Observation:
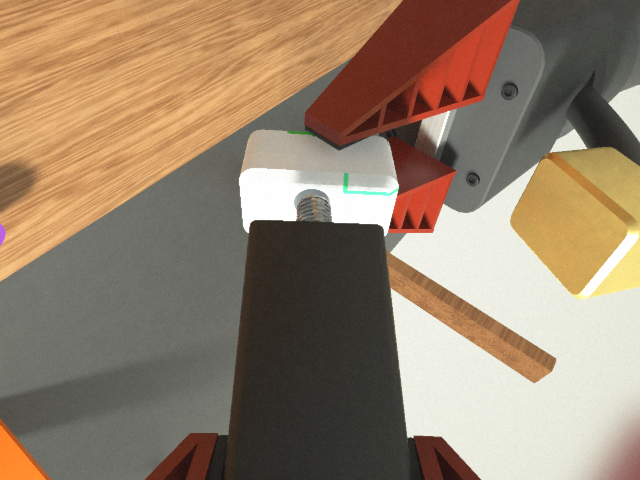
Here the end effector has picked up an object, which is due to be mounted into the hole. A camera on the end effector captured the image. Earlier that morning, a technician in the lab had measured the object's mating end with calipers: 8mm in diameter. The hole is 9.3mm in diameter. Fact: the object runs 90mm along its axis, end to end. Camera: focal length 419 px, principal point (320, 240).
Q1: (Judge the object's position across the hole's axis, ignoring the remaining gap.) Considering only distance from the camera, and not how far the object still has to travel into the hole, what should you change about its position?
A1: Move it farther from the camera
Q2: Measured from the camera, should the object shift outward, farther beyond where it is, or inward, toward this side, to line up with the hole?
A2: Outward
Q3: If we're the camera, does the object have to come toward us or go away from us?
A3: away from us
